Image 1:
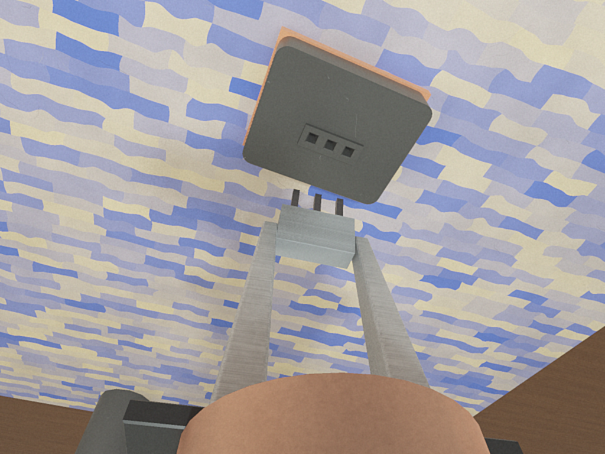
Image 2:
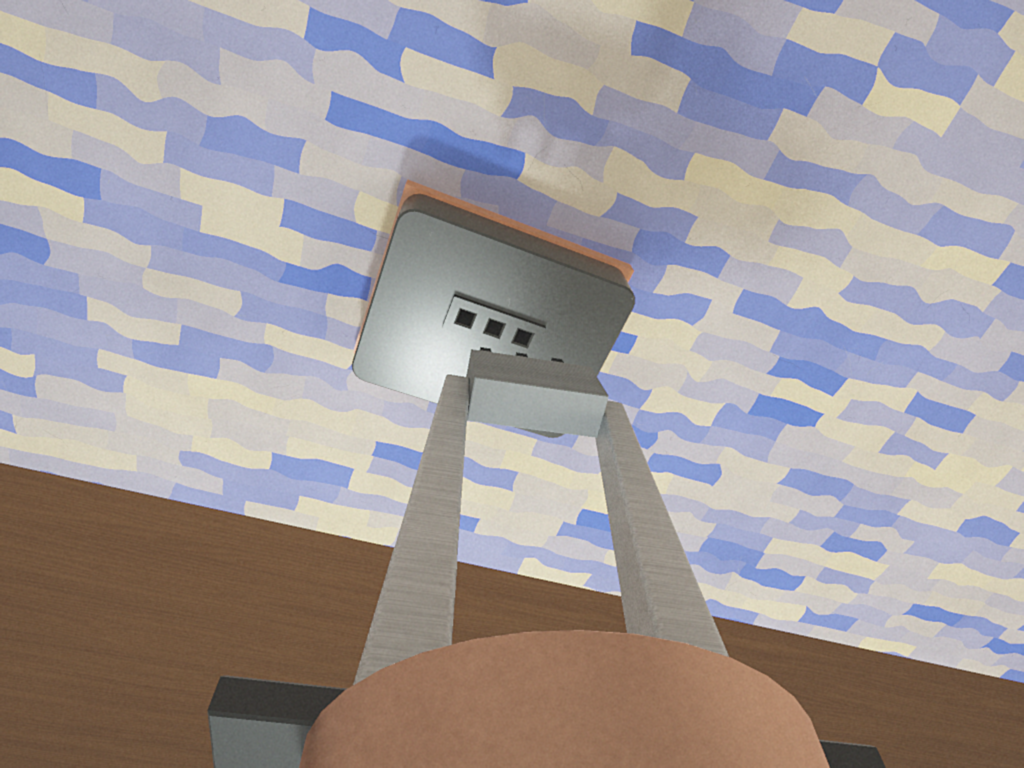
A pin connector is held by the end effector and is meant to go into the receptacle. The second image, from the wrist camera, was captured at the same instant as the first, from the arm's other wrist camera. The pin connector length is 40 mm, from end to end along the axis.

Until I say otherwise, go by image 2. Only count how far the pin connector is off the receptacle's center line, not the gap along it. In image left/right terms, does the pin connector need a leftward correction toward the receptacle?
Yes
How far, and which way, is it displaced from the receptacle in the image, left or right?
8 mm right
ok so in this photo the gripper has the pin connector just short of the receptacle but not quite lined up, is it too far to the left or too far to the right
too far to the right
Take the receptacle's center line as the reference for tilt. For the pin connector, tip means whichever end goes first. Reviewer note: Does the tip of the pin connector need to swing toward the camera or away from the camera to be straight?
The tip needs to swing 8° toward the camera.
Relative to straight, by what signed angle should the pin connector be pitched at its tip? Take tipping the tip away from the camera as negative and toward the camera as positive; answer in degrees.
+8°
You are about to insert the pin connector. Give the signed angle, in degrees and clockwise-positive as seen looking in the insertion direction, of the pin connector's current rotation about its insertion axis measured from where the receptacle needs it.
-10°
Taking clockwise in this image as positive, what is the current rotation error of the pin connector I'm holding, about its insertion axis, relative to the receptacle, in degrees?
-10°
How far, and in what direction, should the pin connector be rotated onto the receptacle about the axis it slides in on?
10 degrees clockwise
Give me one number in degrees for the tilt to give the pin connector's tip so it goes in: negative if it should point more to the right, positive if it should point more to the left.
-4°
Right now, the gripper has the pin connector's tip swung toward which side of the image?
Left
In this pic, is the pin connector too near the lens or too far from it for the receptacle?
Too near
